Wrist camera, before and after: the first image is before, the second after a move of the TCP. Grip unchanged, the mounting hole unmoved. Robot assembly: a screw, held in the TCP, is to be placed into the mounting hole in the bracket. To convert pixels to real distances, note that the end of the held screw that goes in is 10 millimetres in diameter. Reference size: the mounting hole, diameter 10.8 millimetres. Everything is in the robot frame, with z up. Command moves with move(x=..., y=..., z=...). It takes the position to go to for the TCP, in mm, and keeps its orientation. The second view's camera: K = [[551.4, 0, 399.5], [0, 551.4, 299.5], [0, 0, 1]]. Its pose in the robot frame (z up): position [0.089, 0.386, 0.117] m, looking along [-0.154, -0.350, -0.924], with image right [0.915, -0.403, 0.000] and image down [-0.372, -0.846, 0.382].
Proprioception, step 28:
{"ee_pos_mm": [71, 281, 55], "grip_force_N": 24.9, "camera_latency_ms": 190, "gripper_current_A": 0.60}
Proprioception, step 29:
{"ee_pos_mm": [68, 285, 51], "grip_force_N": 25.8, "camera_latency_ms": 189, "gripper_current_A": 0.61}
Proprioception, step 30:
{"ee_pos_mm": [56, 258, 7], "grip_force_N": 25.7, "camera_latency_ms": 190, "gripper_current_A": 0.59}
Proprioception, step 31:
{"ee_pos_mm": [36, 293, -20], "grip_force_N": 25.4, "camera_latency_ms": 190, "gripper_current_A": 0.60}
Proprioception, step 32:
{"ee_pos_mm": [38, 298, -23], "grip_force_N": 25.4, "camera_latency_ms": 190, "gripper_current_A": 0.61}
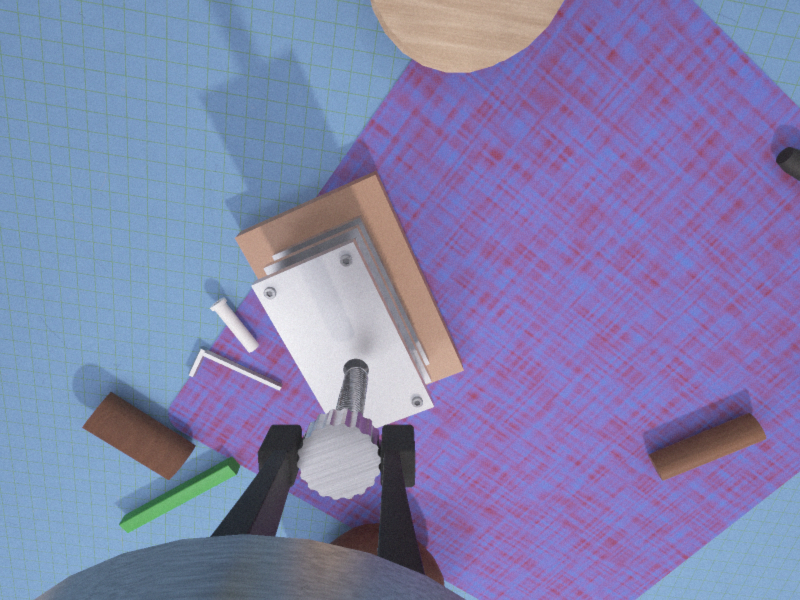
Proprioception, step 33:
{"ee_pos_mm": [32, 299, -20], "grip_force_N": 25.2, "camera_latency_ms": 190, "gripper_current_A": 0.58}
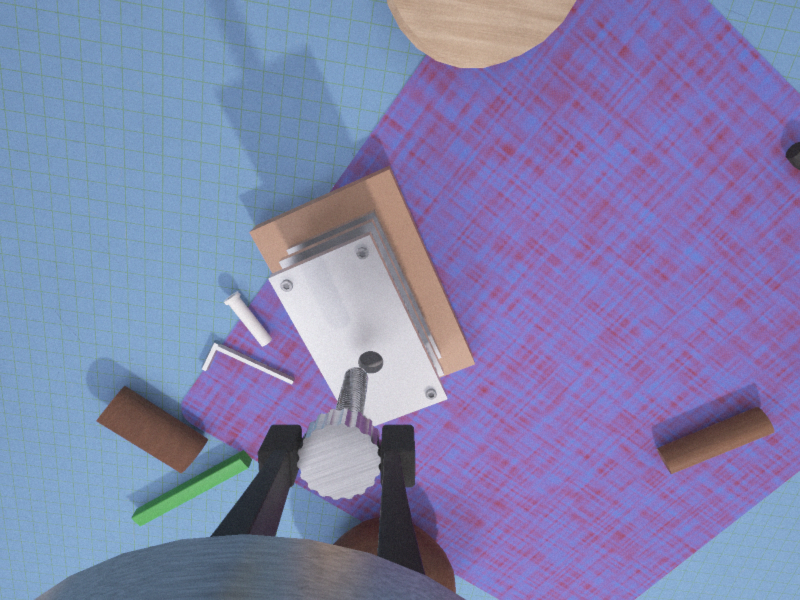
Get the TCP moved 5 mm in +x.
move(x=37, y=299, z=-20)
